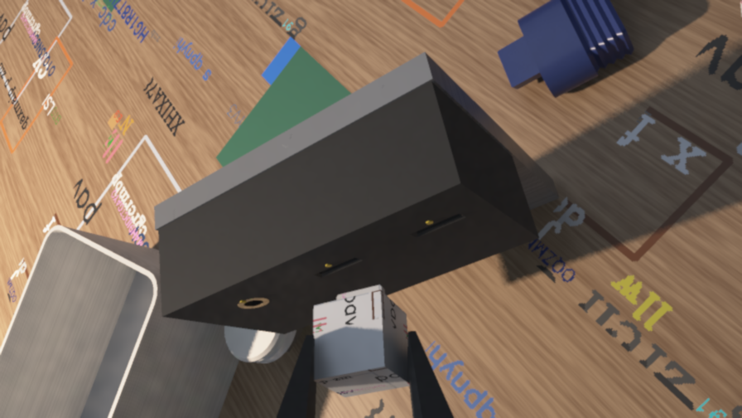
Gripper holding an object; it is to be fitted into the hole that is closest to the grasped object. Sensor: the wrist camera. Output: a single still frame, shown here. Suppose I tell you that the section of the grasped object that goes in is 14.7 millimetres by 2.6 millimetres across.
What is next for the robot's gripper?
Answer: Tilt the object's back end 8 degrees right and 8 degrees away from the camera, pivoting on its leading end. Turn it 10 degrees counterclockwise, as seen from its back end. Move the object 6 mm left and 9 mm away from the camera. Then slide it straight in.
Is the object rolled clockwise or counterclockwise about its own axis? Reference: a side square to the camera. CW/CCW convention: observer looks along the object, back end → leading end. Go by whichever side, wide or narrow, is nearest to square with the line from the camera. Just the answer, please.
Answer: counterclockwise
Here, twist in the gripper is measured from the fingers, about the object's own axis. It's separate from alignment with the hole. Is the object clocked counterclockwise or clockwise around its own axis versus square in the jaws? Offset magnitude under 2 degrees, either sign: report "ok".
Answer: counterclockwise
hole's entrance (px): [337, 267]
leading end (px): [360, 291]
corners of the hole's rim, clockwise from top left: [316, 274], [354, 258], [359, 260], [322, 276]
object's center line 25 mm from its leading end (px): [363, 374]
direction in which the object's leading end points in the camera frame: [-0.04, -0.83, 0.55]
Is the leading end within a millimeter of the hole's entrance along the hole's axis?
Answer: no
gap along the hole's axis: 12 mm
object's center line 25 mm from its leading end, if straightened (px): [376, 375]
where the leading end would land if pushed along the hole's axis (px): [353, 254]
